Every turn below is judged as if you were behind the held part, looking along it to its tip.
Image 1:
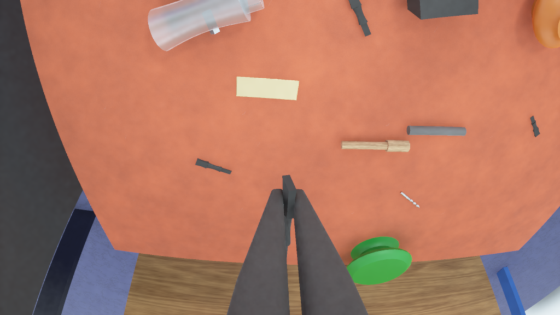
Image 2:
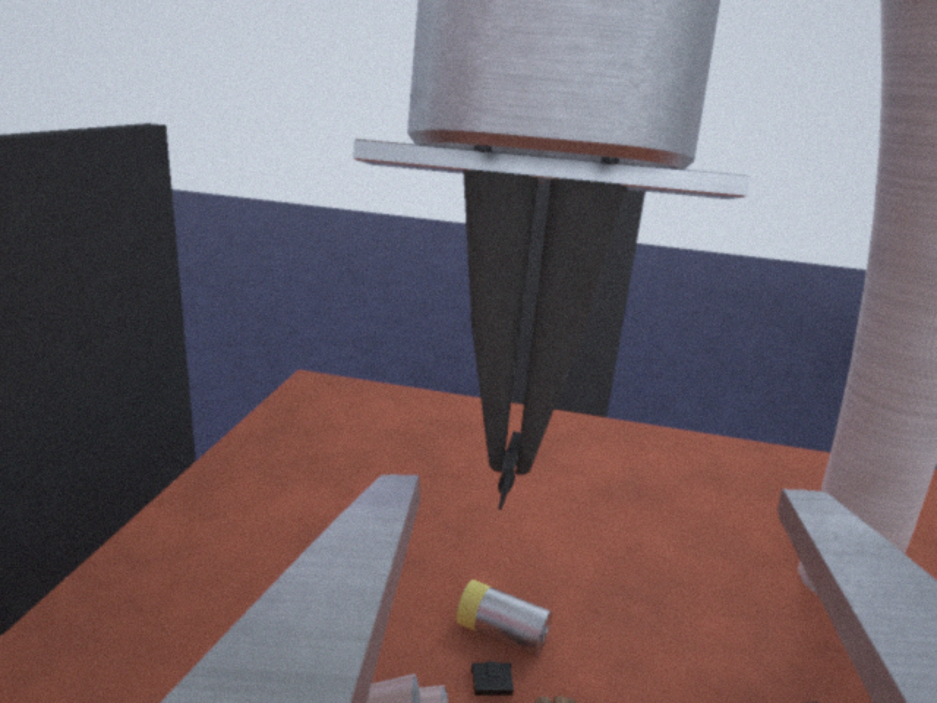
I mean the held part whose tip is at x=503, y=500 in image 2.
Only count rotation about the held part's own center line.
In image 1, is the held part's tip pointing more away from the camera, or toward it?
away
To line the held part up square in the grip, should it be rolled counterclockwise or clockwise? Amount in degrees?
clockwise, 12 deg
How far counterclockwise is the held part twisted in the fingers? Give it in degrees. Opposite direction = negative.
12
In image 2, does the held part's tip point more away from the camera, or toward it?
toward
